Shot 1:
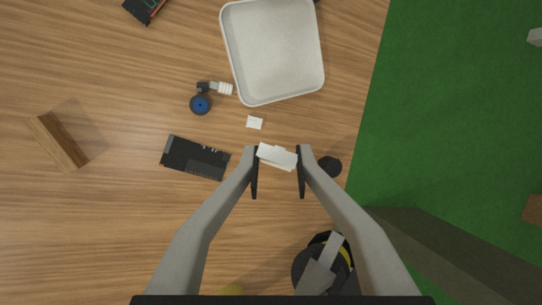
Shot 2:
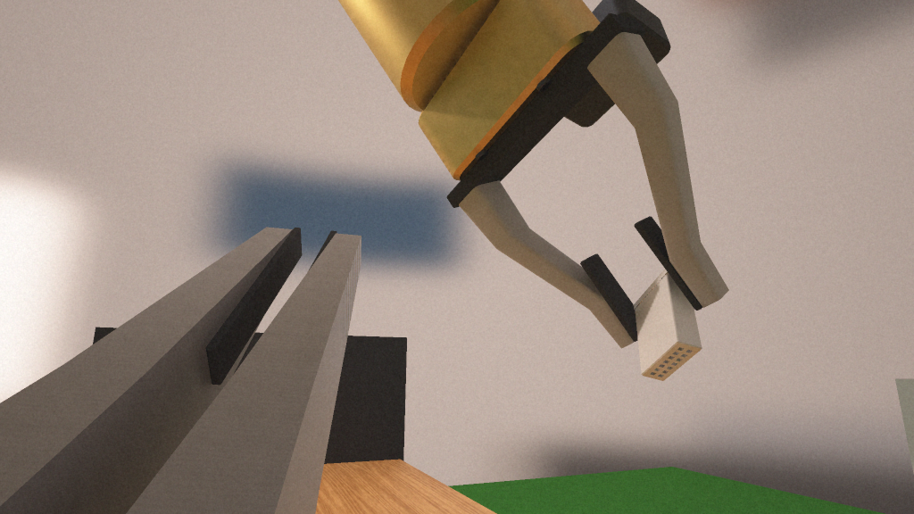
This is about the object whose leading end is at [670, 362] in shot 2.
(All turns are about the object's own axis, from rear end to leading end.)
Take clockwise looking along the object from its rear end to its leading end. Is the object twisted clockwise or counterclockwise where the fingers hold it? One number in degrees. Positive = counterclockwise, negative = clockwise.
-20

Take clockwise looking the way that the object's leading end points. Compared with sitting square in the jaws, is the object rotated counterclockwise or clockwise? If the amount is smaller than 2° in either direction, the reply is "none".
clockwise

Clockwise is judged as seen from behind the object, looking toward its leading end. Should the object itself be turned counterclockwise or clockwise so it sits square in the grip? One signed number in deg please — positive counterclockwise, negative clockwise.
20
